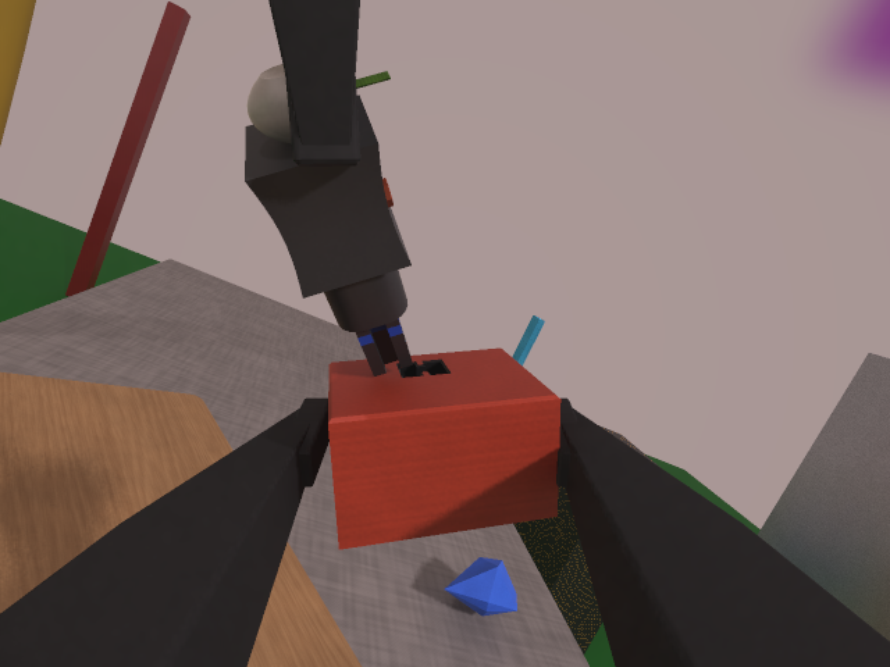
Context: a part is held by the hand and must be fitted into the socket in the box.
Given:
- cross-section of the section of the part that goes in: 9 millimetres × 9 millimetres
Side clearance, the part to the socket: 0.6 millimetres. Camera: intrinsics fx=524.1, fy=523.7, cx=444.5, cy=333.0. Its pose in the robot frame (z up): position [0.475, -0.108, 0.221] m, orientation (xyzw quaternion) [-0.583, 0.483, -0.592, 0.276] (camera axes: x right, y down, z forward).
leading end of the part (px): (390, 357)
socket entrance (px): (422, 368)
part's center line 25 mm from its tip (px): (359, 274)
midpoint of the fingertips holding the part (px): (328, 170)
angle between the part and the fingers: 33°
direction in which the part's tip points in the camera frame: [0.16, 0.67, 0.72]
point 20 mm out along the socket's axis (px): (419, 282)
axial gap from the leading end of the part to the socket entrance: 3.3 mm
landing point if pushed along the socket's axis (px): (391, 371)
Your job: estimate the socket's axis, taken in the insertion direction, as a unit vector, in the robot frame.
[0.00, -0.45, -0.89]
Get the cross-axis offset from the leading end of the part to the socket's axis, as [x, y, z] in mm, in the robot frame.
[0.4, -6.6, 3.3]
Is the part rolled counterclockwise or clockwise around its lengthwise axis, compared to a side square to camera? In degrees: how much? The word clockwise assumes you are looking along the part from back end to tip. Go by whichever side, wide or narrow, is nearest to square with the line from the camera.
4° clockwise
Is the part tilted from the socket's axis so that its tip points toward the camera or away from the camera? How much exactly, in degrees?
32° away
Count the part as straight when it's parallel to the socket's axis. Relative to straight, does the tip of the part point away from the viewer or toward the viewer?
away
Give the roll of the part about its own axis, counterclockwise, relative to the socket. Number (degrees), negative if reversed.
0
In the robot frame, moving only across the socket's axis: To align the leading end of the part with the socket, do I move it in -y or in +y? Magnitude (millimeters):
6.6 mm -y
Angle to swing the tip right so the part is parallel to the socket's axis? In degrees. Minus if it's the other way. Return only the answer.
-11
